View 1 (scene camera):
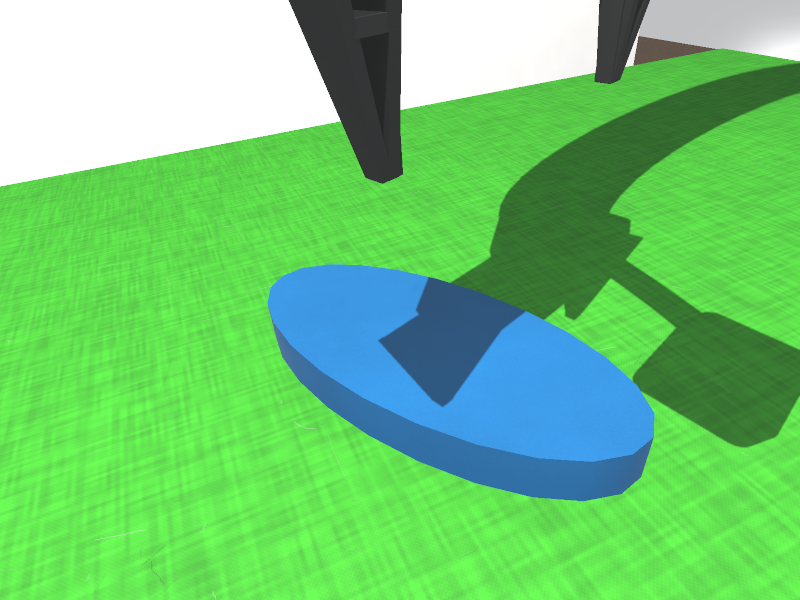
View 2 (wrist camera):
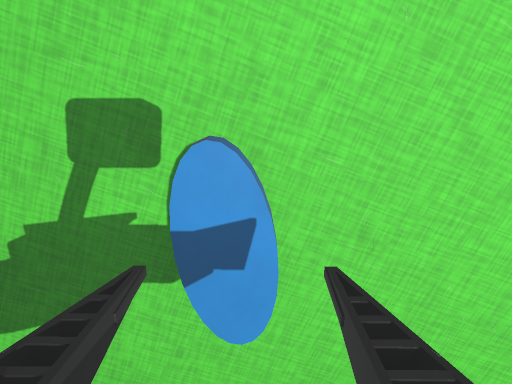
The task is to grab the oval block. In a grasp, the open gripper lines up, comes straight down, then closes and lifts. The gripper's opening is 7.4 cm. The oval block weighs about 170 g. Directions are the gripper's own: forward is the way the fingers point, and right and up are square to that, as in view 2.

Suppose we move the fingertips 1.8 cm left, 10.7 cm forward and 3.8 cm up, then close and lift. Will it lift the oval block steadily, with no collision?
No.
